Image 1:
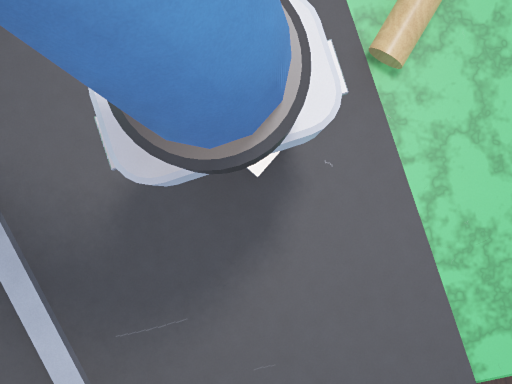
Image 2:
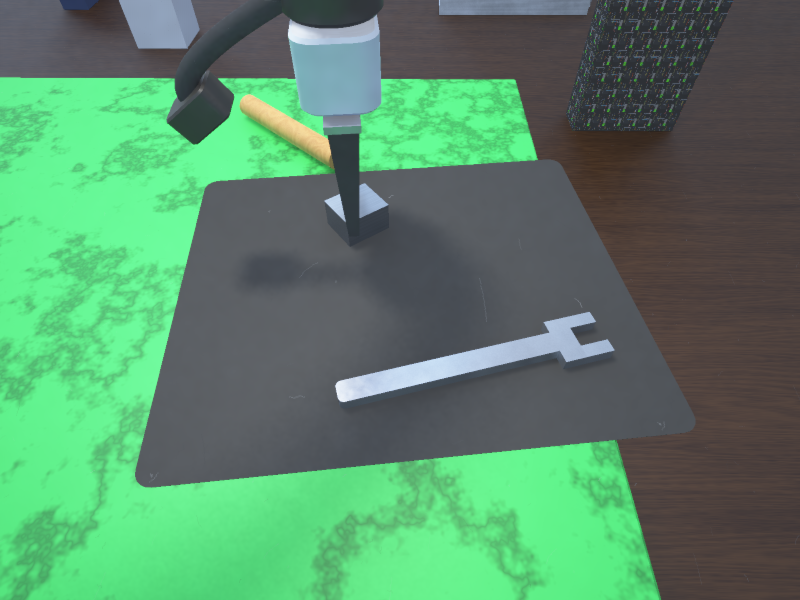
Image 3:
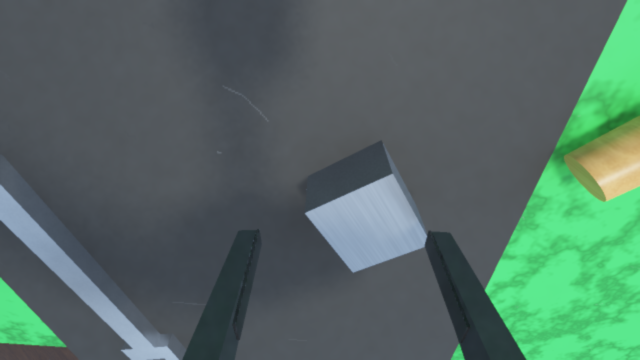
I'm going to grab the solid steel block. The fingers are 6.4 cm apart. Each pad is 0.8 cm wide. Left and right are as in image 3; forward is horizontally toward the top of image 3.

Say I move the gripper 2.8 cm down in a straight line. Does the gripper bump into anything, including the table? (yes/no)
yes
